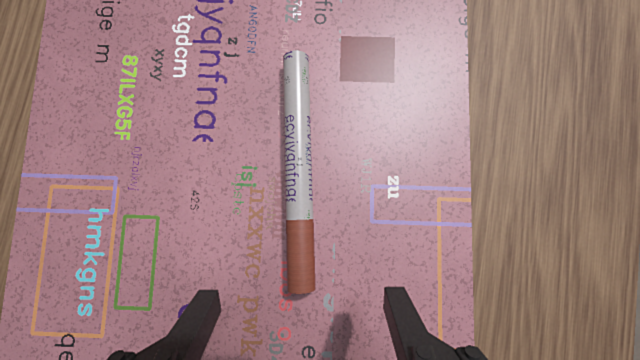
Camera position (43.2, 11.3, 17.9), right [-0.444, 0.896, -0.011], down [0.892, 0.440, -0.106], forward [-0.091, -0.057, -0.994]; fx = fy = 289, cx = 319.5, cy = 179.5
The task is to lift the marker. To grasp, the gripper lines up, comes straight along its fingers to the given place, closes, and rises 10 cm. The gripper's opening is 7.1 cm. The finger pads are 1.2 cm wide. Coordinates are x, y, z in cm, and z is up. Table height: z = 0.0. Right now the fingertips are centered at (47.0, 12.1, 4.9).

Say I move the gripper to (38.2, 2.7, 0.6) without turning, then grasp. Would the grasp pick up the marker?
No
